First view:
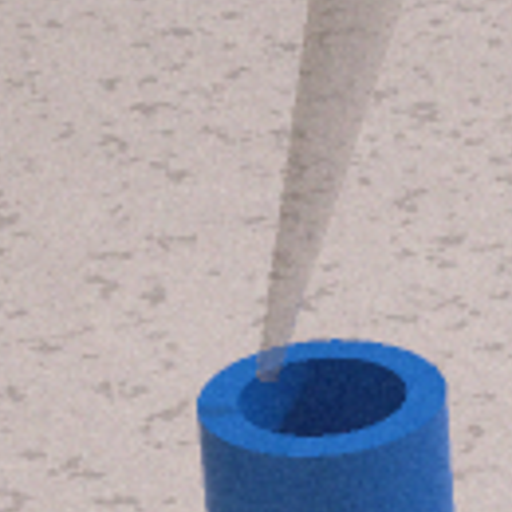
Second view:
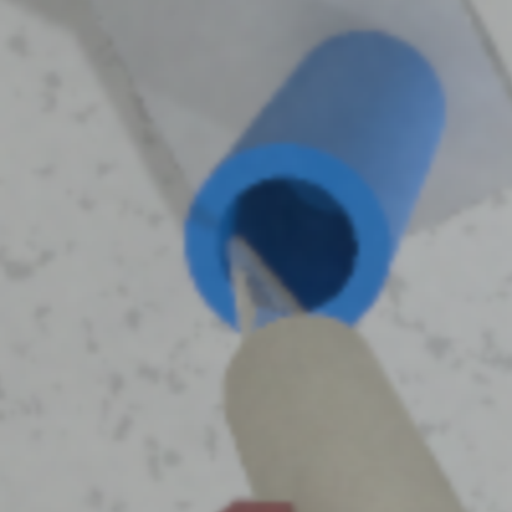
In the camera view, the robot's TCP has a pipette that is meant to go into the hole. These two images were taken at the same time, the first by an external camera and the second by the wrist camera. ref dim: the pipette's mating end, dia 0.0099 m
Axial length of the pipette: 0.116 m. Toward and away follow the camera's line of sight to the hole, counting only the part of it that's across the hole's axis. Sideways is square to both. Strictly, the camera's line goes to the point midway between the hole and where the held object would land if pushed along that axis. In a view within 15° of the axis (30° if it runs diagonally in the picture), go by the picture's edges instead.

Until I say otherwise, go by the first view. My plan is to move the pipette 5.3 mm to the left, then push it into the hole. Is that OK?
No. That move goes the wrong way. Tilt the pipette's tail end 17° to the left and 6° toward the viewer, pivoting on its tip. Move the pipette 5.3 mm to the right. Then push it straight in.
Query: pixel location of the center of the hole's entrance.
(322, 396)
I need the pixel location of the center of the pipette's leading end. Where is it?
(266, 378)
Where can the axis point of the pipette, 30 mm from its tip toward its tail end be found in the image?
(335, 88)
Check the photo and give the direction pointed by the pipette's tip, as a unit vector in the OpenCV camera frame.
[-0.24, 0.93, 0.26]
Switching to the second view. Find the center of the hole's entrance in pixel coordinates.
(286, 246)
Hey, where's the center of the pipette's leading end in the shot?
(236, 244)
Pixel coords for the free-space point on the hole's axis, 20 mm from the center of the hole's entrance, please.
(257, 297)
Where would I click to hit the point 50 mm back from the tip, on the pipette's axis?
(308, 403)
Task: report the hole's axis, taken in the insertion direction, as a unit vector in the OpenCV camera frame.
[0.06, -0.32, 0.94]
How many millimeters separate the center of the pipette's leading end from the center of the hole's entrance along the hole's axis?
3.2 mm
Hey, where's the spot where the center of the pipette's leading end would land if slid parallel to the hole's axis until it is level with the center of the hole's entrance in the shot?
(240, 237)
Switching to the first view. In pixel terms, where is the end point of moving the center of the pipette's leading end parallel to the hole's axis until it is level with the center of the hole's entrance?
(268, 407)
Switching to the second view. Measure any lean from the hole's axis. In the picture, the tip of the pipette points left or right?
left
